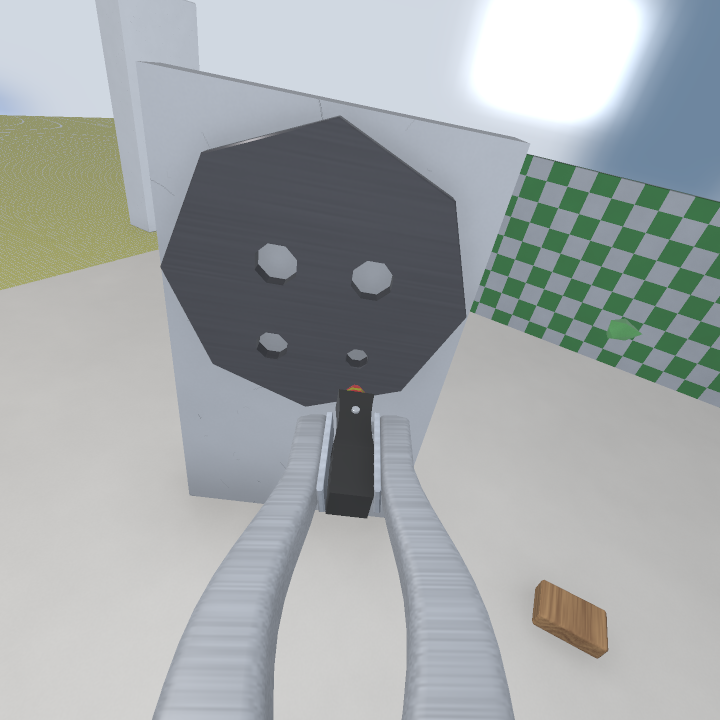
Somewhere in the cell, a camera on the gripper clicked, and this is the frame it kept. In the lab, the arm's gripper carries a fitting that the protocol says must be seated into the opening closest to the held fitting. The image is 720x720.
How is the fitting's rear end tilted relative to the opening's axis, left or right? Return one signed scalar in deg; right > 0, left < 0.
0
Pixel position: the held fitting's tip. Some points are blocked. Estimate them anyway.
(355, 388)
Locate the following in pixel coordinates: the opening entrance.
(357, 359)
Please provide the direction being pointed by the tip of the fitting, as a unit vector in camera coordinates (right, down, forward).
[0.01, -0.57, 0.82]
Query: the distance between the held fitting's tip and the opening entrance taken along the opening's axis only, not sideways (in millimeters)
16
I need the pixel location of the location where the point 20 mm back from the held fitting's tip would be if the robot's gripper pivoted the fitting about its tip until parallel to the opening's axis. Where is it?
(352, 436)
